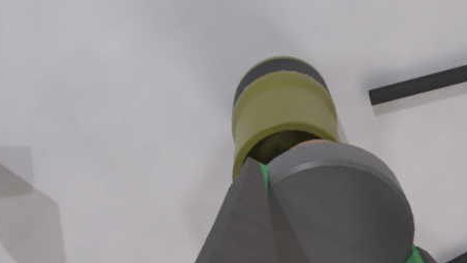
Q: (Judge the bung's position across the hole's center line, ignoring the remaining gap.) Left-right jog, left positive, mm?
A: 7.5 mm
